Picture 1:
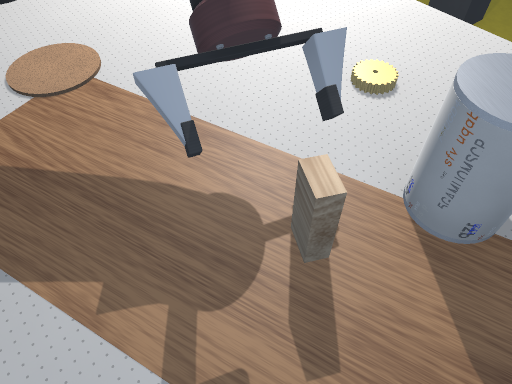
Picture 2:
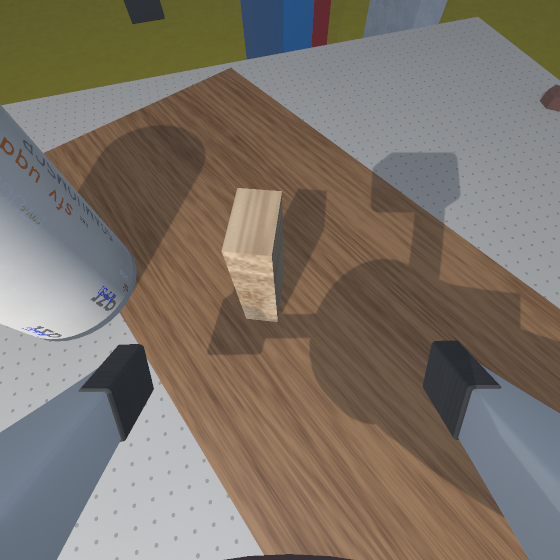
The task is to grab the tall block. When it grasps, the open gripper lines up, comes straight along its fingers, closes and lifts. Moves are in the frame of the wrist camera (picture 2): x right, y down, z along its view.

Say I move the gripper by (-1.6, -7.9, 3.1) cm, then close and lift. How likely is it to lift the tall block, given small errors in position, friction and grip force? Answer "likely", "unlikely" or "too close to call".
too close to call
